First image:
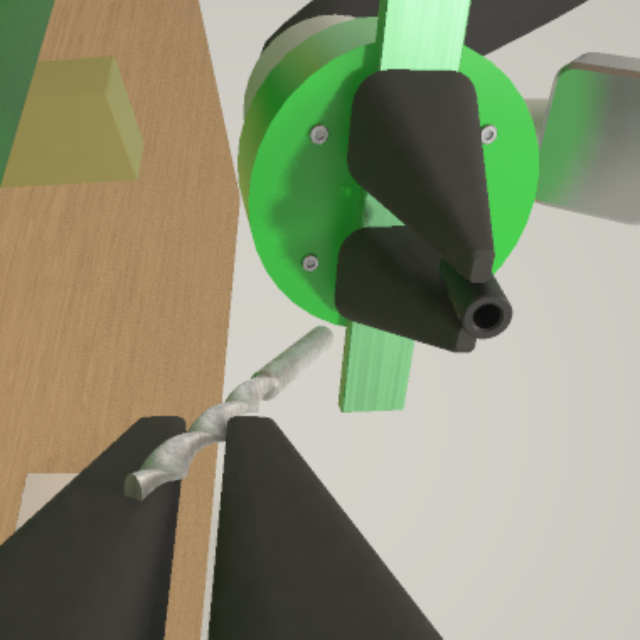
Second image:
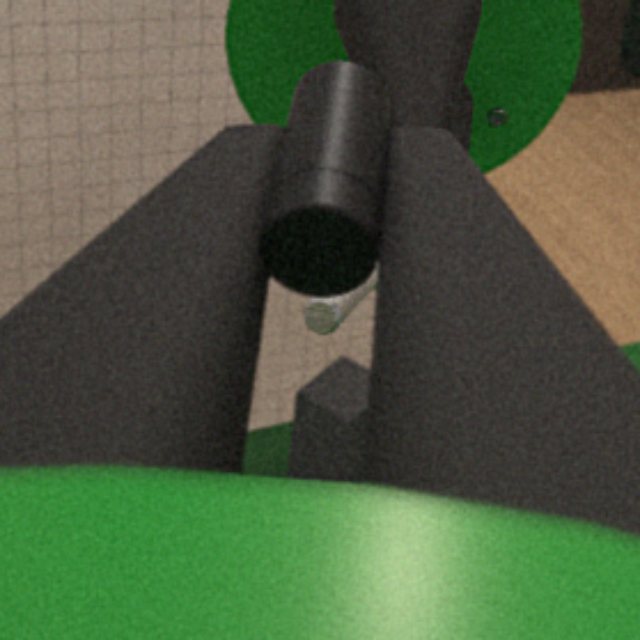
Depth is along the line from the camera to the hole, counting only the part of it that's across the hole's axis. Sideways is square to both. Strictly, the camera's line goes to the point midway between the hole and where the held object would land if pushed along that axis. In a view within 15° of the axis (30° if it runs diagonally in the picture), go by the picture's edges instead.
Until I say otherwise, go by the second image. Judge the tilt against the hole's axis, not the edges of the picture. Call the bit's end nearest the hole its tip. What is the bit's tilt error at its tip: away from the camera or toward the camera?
The tip is off by 19° toward the camera.
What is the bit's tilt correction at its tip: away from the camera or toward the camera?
The tip needs 19° away from the camera.
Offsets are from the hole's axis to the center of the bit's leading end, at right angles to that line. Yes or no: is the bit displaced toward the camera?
No
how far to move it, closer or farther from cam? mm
closer, 32.1 mm
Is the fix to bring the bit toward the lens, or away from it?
Toward the lens, 32.1 mm.
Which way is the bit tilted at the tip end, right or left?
Left
